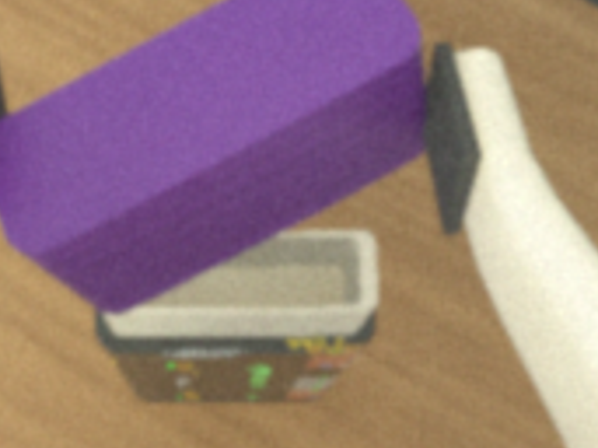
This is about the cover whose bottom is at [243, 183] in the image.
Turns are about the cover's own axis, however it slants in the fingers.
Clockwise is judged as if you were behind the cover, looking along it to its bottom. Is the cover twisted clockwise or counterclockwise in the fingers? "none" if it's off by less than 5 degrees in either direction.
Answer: Counterclockwise
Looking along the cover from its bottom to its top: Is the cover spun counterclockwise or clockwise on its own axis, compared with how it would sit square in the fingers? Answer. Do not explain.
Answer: Clockwise
